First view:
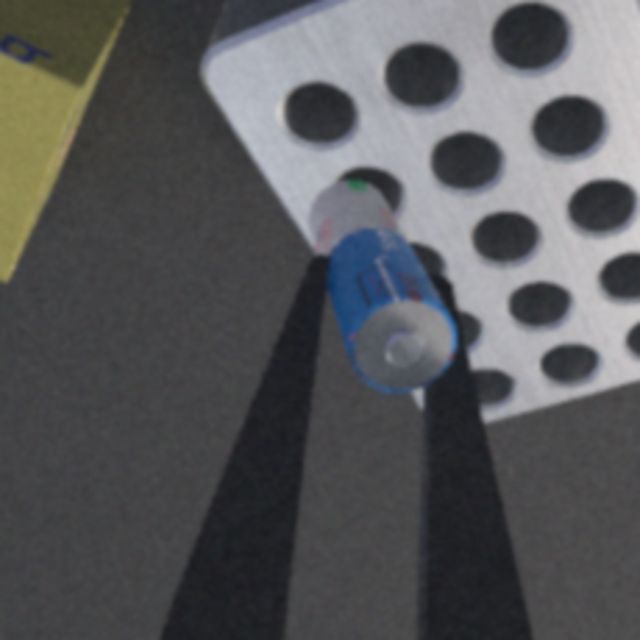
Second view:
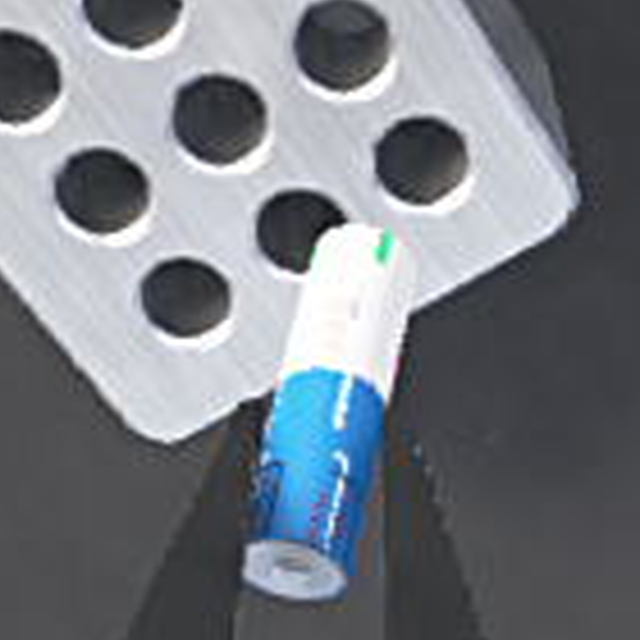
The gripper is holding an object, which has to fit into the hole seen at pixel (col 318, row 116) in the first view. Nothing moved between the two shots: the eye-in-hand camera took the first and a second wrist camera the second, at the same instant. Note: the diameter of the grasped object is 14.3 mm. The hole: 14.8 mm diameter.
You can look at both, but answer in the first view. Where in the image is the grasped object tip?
[348, 218]
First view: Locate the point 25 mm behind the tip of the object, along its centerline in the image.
[371, 272]
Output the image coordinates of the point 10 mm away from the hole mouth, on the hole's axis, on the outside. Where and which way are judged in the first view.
[312, 146]
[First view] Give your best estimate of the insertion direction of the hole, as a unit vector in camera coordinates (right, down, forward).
[0.00, -0.59, 0.81]
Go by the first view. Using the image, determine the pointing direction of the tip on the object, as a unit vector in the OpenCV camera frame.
[-0.24, -0.27, 0.93]
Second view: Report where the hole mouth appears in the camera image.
[422, 165]
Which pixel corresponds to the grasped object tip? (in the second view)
[366, 259]
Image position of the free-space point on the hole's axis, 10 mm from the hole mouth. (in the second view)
[423, 193]
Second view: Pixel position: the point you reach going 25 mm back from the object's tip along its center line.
[331, 403]
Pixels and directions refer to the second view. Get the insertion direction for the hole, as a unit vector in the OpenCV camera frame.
[0.00, -0.49, 0.87]
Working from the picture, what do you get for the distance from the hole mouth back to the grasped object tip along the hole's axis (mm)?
30.6
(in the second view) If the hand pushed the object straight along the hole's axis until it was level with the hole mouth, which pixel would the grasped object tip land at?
[367, 169]
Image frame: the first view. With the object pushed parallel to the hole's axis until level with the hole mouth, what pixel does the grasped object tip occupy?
[360, 120]
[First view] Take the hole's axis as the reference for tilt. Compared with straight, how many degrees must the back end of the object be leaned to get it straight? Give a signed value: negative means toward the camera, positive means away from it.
+22°
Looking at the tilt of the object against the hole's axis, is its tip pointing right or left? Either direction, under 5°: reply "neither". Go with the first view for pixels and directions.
left
